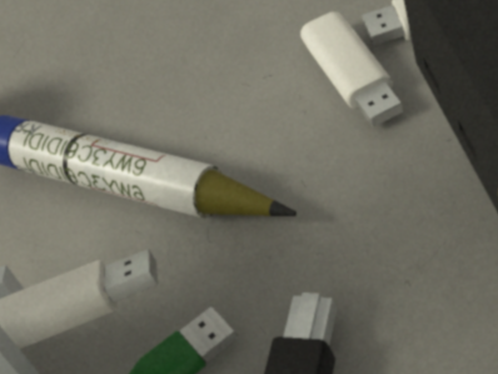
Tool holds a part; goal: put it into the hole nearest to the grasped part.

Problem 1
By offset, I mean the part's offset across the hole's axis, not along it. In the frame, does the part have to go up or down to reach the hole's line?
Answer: It has to go up in the frame.
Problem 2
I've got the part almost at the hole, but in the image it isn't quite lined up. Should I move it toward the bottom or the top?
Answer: top
